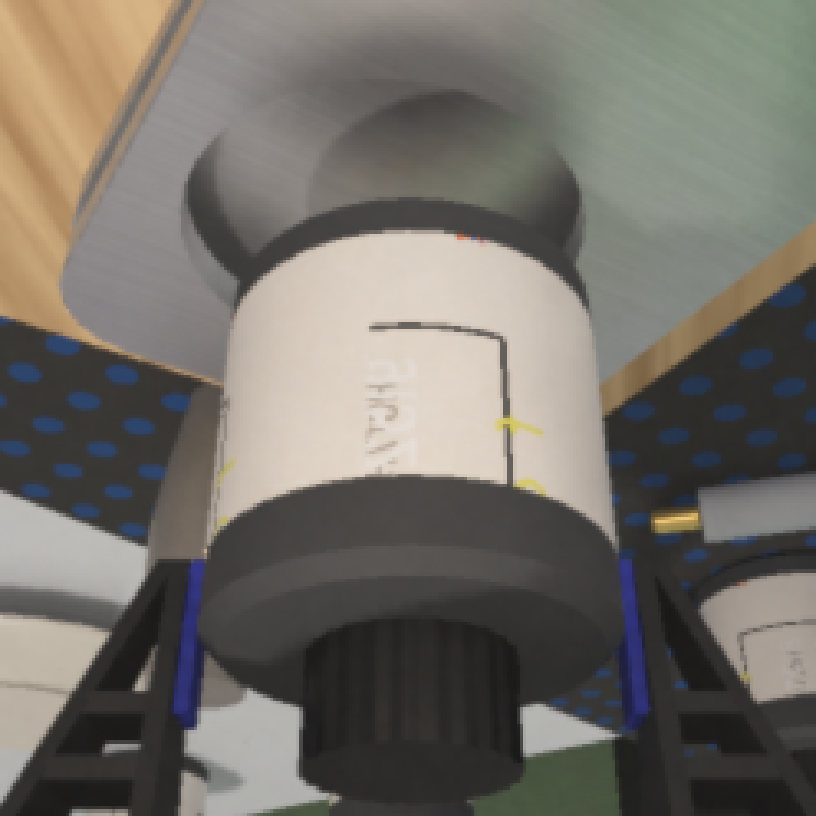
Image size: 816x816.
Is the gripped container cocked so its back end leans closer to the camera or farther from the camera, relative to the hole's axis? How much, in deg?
0.0°
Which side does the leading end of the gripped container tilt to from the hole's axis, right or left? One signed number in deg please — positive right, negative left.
0.0
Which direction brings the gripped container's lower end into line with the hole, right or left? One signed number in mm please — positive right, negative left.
-3.8
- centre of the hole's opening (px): (383, 239)
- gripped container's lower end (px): (411, 310)
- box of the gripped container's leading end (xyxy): [251, 198, 571, 399]
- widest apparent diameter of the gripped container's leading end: 320 px
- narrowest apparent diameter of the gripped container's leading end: 200 px
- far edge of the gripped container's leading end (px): (408, 399)
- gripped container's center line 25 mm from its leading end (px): (411, 480)
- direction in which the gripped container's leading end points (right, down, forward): [0.00, -0.83, 0.56]
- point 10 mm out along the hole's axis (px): (382, 297)
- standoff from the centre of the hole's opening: 12.2 mm
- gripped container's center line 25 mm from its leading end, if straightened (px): (411, 480)
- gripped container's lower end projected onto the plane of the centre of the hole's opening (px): (411, 239)
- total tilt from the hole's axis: 0.0°
